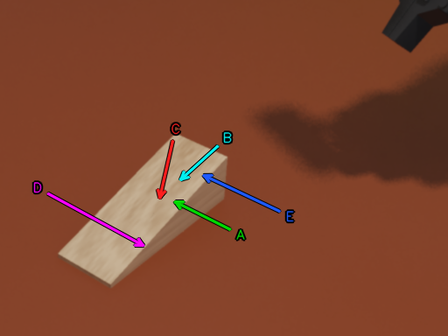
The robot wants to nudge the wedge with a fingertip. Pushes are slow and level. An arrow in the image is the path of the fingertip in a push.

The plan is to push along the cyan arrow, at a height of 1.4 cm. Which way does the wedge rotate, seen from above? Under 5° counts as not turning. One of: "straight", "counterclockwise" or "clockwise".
straight
